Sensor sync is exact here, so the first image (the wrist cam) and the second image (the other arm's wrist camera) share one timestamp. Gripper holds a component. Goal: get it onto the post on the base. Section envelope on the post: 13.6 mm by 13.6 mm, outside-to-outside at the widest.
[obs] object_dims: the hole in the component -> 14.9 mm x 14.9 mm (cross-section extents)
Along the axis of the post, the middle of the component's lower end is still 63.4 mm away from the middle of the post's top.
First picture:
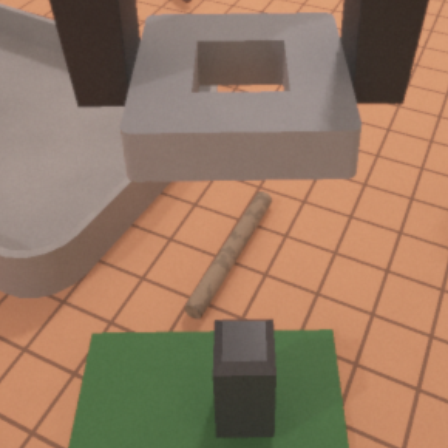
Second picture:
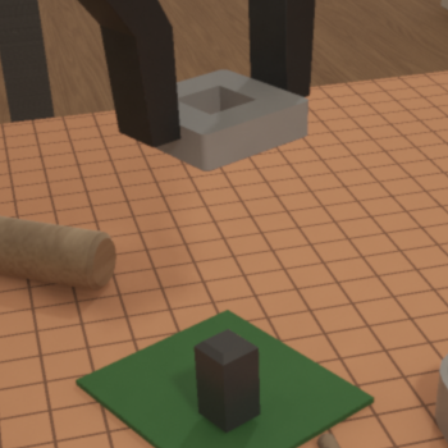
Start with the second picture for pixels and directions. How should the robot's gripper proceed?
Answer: It's lined up and straight, so guide it straight on.
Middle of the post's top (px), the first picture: (244, 340)
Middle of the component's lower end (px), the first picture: (241, 111)
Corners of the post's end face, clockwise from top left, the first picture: (222, 321), (265, 321), (266, 360), (221, 361)
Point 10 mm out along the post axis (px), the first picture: (243, 311)
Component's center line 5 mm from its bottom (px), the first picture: (240, 86)
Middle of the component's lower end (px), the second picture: (216, 134)
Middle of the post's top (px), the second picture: (225, 341)
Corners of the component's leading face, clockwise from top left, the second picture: (123, 134), (225, 102), (310, 135), (206, 173)
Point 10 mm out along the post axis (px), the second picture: (224, 312)
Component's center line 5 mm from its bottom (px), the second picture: (215, 116)
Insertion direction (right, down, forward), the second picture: [0.03, 0.83, 0.56]
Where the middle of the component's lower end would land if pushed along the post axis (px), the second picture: (226, 341)
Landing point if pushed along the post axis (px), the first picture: (243, 340)
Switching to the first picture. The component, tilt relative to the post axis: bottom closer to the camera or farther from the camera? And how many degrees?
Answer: 0°
